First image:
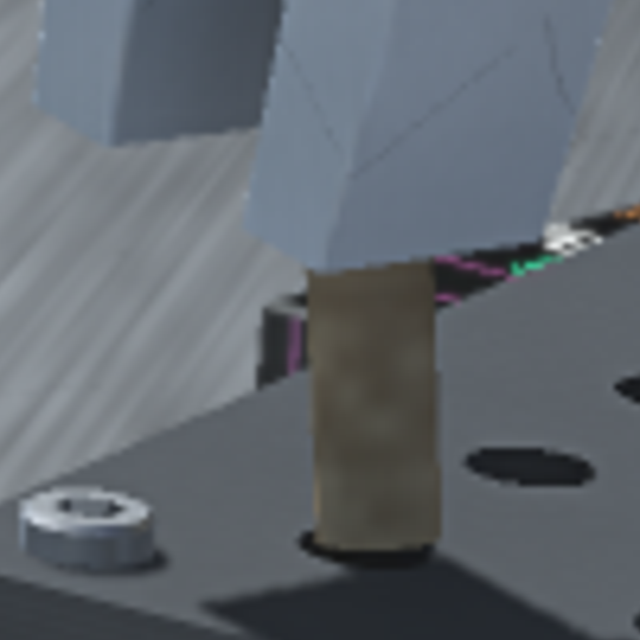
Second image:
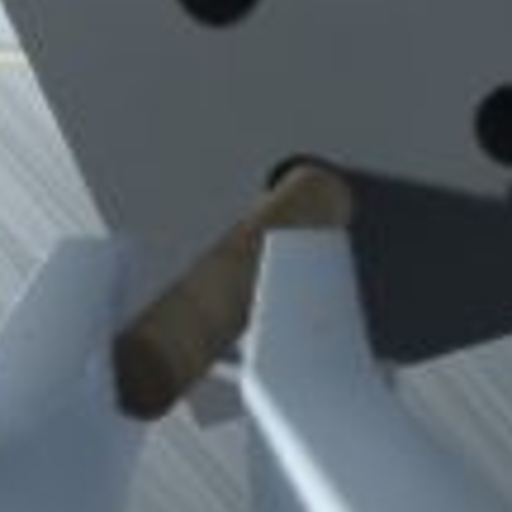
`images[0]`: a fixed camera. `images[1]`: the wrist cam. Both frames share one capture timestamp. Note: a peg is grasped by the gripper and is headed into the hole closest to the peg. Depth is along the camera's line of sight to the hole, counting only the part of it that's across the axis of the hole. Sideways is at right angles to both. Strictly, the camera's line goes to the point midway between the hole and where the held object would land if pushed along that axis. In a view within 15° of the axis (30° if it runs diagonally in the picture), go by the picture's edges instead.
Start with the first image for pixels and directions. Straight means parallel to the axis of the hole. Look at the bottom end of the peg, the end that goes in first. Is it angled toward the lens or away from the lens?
toward
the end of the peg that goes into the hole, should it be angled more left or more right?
left
